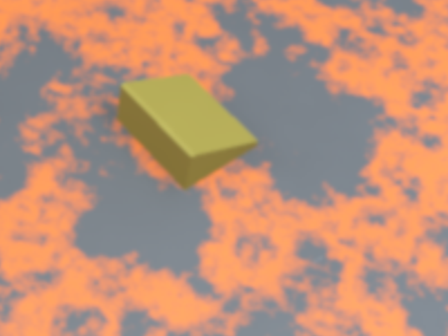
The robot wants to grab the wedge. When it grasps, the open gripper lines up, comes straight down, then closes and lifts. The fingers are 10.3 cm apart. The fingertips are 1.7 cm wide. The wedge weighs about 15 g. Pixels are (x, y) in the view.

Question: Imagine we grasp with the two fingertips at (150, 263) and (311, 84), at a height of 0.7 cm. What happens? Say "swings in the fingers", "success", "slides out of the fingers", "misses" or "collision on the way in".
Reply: slides out of the fingers
